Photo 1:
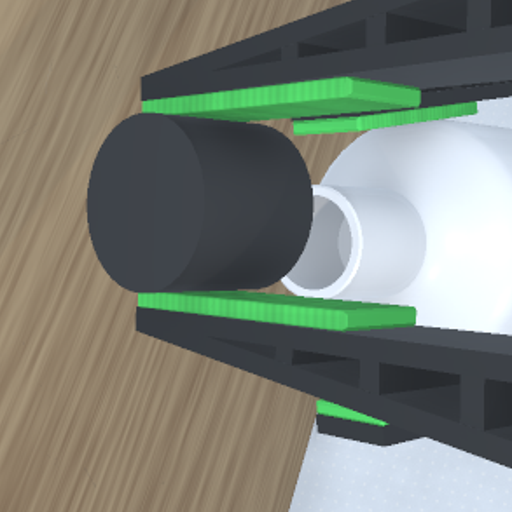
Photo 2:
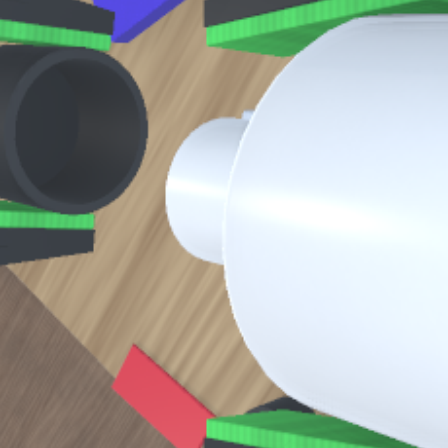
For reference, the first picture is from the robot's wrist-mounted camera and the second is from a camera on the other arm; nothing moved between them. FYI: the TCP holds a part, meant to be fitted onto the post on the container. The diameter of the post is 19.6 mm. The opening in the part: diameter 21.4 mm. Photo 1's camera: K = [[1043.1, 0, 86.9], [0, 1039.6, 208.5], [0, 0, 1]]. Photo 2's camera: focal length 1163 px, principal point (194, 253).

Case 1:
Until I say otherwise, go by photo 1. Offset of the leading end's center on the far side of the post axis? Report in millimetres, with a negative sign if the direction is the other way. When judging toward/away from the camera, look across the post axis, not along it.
-7.5
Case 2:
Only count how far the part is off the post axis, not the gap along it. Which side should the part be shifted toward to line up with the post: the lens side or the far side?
the far side
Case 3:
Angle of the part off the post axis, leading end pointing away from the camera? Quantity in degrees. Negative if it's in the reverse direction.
-2
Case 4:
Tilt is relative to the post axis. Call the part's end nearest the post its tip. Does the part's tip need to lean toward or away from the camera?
It needs to lean away from the camera.
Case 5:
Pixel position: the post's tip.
(312, 242)
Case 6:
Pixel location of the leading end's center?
(250, 206)
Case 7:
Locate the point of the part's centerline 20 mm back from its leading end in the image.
(147, 203)
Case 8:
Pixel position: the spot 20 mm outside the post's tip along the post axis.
(230, 242)
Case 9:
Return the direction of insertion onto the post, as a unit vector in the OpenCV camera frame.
[0.77, 0.02, 0.64]
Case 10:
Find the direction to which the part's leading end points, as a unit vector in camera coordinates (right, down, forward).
[0.80, 0.02, 0.61]
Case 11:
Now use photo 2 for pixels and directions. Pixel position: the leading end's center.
(80, 132)
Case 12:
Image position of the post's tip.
(220, 189)
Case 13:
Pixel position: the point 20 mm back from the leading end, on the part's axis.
(14, 122)
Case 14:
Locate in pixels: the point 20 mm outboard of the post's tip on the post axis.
(133, 174)
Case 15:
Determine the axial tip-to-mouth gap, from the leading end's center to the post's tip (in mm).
24.1 mm
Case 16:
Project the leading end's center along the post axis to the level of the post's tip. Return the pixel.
(181, 146)
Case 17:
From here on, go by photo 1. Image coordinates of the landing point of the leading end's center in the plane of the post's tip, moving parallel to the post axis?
(349, 210)
